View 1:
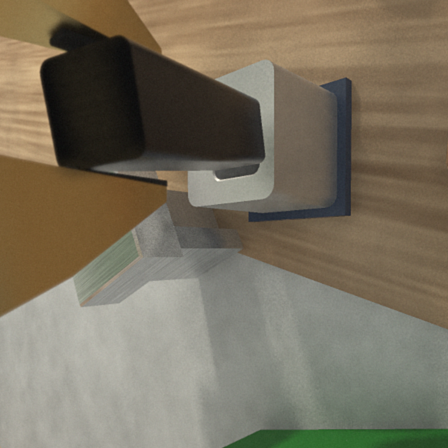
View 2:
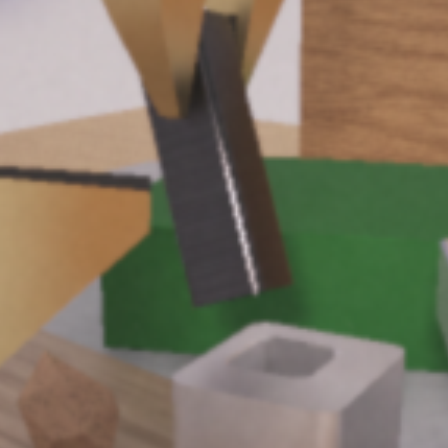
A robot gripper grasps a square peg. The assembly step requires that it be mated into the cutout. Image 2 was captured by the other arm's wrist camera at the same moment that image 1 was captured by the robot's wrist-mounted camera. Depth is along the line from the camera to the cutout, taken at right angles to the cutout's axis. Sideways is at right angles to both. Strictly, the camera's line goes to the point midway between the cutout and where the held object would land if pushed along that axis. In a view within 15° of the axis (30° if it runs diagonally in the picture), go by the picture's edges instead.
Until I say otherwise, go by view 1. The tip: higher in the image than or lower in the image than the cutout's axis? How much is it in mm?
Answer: 3.4 mm higher

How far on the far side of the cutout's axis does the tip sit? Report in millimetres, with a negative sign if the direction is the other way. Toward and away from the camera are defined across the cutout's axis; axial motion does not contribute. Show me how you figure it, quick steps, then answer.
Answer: View 1: tip at (233, 135), cutout at (235, 146)
View 2: tip at (244, 296), cutout at (283, 356)
Let g be the gap along the axis, d the offset away from view 1's camera, and s the offset downward in view 1
s ≈ -3.4 mm
In view 1 it looks 1.5 mm out along the axis: 0.69 g + 0.72 d + 0.01 s = 1.5
In view 2 it looks 14.7 mm out along the axis: 0.93 g - 0.26 d + 0.25 s = 14.7
Solving: g = 13.7 mm, d = -11.0 mm
Final answer: -11.0

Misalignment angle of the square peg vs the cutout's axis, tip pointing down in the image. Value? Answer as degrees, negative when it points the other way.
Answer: -2

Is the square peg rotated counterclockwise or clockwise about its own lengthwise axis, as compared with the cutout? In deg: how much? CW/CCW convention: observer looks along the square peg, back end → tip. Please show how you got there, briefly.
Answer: Across its tip, its midline runs from (229, 103) to (236, 167)
Matched to the cutout, that would run from (230, 103) to (235, 167)
So it's rolled about 2° counterclockwise
Final answer: 2 degrees counterclockwise

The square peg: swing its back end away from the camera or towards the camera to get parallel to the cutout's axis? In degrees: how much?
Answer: 23 degrees away
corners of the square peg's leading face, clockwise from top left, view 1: (200, 109), (258, 96), (266, 162), (209, 171)
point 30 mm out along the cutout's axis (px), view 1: (171, 130)
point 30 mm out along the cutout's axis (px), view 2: (284, 239)
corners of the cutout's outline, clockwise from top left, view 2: (222, 363), (264, 335), (342, 349), (304, 379)
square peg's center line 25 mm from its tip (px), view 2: (220, 199)
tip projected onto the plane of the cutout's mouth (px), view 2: (244, 347)
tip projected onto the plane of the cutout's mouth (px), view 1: (259, 143)

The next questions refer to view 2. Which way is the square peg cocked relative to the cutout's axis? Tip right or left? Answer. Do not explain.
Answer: right

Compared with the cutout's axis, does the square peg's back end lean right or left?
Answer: left
